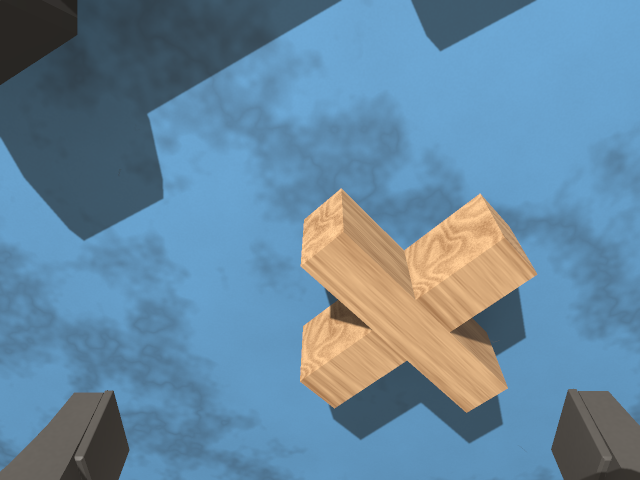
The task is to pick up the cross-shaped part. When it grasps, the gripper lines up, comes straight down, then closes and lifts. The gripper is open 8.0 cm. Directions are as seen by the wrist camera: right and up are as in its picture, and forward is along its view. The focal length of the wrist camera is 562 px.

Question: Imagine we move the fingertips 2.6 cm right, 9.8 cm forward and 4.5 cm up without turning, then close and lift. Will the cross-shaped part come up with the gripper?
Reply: No

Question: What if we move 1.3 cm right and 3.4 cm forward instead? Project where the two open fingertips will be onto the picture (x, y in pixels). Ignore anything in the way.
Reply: (224, 375) and (551, 374)

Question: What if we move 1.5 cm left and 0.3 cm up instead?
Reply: (40, 402) and (475, 402)

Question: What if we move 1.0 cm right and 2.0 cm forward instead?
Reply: (199, 391) and (566, 390)

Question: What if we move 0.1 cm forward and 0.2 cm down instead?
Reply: (123, 432) and (556, 431)

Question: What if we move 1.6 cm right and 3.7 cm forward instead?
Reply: (236, 372) and (558, 371)
